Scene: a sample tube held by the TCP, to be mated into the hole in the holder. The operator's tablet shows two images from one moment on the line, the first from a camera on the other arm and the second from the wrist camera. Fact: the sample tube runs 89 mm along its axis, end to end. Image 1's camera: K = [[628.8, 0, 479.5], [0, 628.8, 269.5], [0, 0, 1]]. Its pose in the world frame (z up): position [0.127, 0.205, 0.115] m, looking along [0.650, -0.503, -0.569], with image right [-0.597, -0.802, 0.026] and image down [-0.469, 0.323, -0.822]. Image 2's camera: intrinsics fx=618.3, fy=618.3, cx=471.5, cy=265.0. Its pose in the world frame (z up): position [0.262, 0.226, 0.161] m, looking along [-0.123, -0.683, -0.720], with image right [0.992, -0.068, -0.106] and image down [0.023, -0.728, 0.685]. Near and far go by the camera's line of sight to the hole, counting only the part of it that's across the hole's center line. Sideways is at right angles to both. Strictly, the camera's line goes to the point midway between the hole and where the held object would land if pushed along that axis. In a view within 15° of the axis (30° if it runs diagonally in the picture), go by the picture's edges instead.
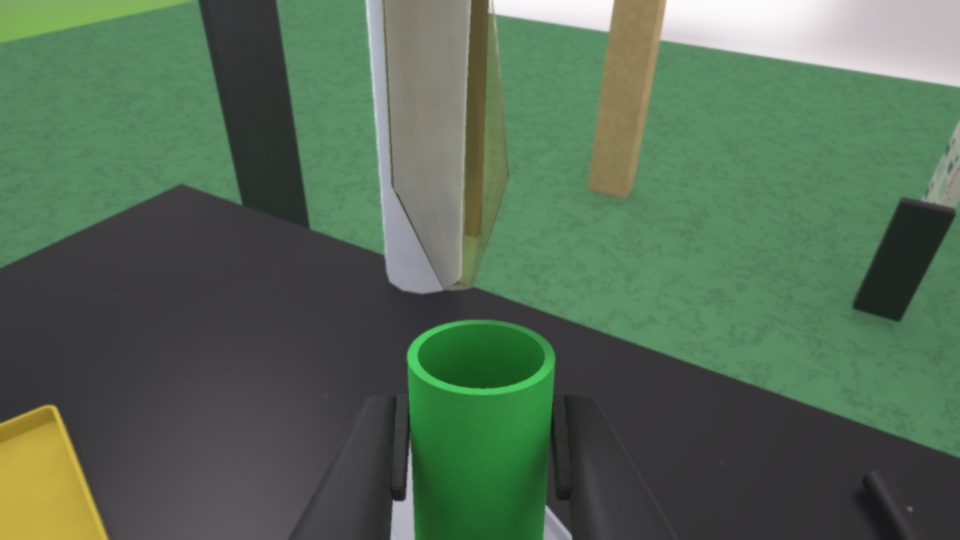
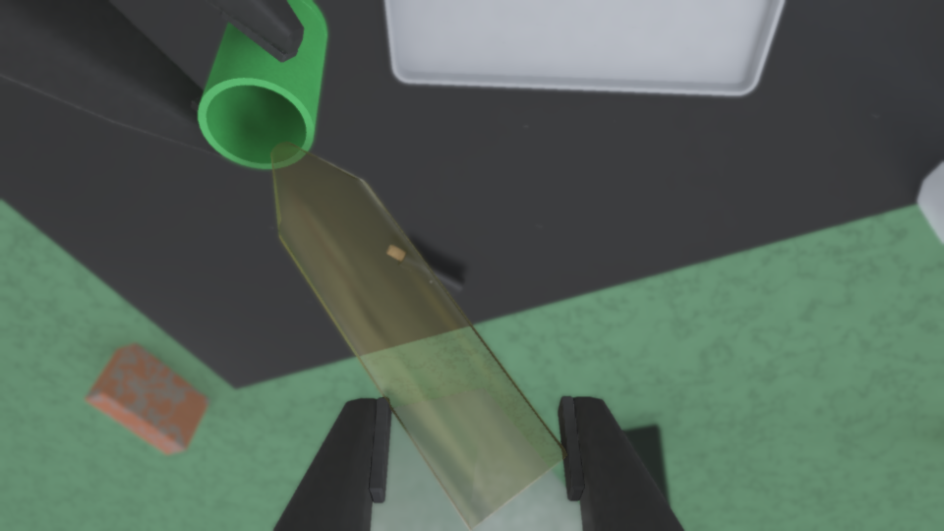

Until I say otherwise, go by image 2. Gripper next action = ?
Tilt the sample tube's rear end 34 degrees left, pivoting on its tip. Move the sample tube 0.0064 m left and 0.0032 m farther from the camera. Then guide it straight in.
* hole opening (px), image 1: (481, 353)
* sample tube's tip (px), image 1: (458, 287)
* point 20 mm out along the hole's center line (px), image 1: (482, 247)
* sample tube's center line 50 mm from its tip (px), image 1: (440, 36)
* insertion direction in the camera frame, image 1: [-0.01, 0.92, 0.38]
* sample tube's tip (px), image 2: (282, 150)
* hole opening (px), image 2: (257, 126)
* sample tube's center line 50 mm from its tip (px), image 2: (402, 323)
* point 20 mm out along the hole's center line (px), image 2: (243, 183)
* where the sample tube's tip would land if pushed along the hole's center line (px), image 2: (287, 123)
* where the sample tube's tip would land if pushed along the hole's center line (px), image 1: (458, 337)
